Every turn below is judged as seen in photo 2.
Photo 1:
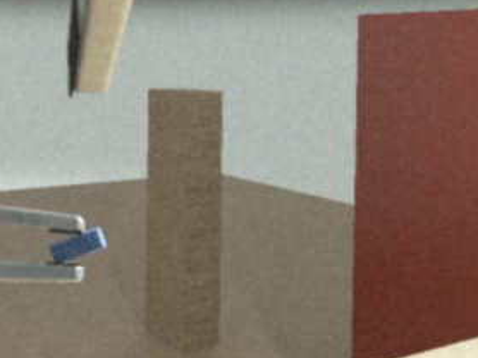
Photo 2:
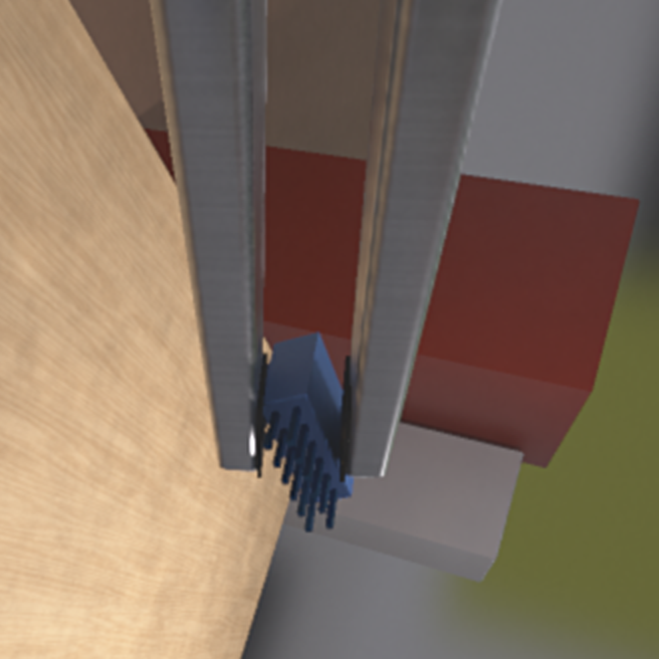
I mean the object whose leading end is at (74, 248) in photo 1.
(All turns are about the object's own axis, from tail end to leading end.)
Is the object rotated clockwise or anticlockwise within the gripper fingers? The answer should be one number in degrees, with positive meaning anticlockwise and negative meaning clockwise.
+22

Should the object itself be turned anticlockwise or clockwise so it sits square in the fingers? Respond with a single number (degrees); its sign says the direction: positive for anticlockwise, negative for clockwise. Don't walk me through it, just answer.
-22

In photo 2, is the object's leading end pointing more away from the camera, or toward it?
Toward
